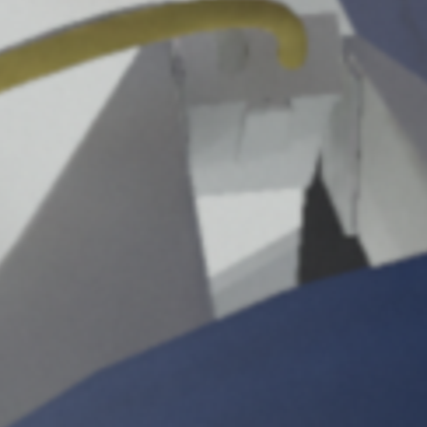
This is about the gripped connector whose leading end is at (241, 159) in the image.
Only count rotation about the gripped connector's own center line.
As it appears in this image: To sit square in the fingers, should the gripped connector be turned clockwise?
Yes

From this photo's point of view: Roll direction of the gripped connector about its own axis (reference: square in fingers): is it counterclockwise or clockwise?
Counterclockwise

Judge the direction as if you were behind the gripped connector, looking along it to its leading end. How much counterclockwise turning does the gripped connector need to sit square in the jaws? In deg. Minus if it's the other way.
-5
